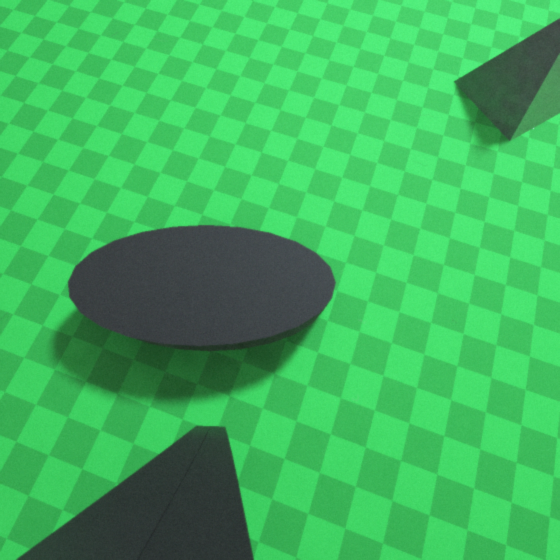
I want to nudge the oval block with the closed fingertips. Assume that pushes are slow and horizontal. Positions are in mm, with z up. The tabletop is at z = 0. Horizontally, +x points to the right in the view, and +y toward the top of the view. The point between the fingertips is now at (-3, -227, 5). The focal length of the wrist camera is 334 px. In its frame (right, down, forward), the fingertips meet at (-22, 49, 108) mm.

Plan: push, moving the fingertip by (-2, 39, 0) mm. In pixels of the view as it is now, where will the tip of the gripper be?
(211, 312)

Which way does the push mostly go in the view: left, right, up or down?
up

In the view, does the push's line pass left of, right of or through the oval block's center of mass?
Through it

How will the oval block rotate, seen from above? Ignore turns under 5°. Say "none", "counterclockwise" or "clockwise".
none

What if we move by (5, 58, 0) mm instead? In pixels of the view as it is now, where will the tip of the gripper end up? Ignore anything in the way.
(235, 262)

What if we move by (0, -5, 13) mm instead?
(201, 456)
